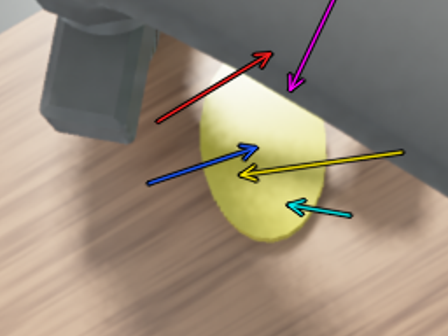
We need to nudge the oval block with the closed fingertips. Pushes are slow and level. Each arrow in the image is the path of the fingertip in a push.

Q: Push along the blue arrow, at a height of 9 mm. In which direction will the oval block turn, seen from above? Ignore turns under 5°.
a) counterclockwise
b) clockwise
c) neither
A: c
